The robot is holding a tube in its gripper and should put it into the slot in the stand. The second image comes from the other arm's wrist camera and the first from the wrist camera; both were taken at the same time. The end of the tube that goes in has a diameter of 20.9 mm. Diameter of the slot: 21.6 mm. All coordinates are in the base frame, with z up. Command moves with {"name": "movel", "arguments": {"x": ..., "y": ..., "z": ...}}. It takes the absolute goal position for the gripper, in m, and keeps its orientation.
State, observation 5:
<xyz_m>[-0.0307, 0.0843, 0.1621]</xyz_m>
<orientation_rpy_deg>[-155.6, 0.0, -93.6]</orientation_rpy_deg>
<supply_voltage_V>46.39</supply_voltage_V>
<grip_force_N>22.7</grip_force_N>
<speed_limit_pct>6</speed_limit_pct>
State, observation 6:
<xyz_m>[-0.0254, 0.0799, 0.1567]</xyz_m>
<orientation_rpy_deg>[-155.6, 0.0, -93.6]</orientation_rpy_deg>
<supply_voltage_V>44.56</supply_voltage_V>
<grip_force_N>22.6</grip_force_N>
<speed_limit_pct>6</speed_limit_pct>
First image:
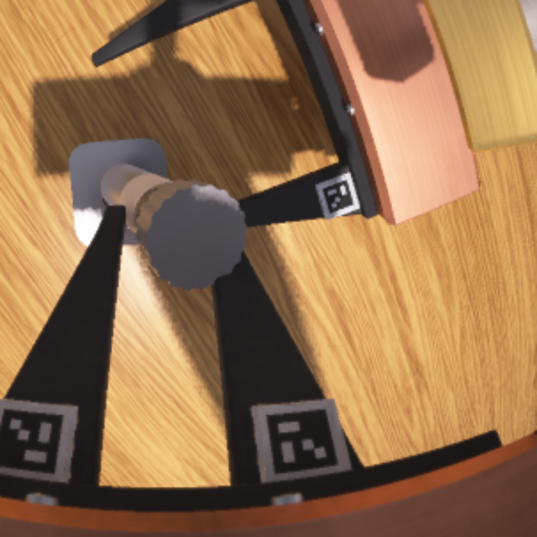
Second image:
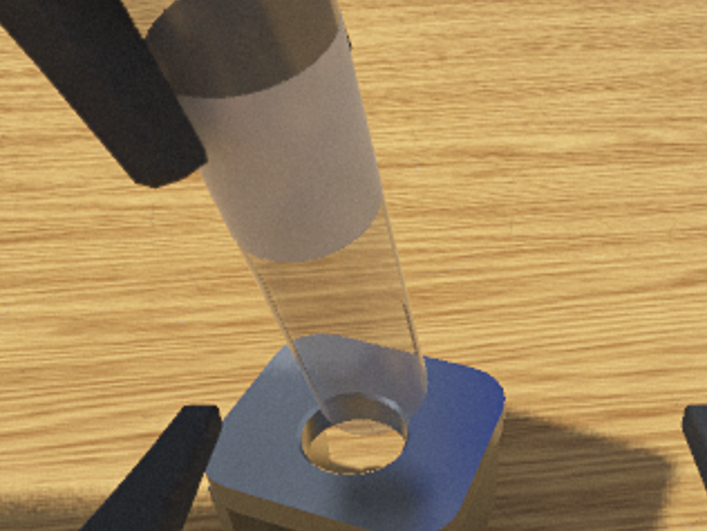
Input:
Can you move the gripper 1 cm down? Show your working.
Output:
Now at [-0.0254, 0.0799, 0.1567]
Move by [0.0000, 0.0000, -0.0100]
x: -0.0254 + 0.0000 = -0.0254
y: 0.0799 + 0.0000 = 0.0799
z: 0.1567 - 0.0100 = 0.1467
Answer: {"name": "movel", "arguments": {"x": -0.0254, "y": 0.0799, "z": 0.1467}}
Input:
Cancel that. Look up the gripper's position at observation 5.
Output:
[-0.0307, 0.0843, 0.1621]
